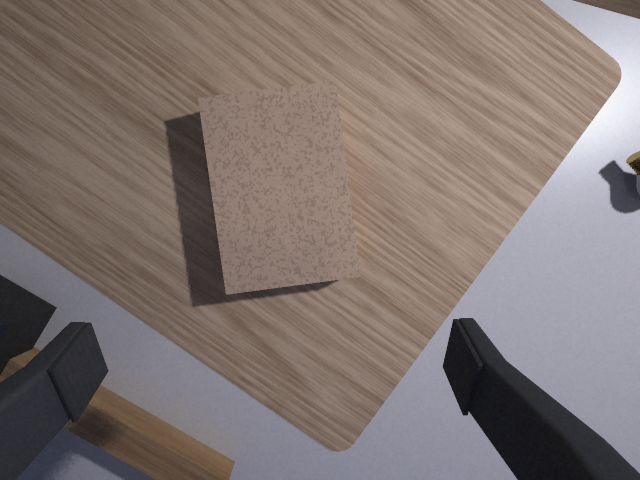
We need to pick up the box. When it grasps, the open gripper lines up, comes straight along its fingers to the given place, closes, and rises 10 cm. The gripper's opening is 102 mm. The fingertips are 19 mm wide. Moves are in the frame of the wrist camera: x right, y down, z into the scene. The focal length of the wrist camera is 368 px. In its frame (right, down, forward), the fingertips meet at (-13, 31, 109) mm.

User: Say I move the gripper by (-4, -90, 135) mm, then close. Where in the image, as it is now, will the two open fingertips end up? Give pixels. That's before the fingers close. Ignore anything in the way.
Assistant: (217, 151) and (371, 151)

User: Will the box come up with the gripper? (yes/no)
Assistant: no
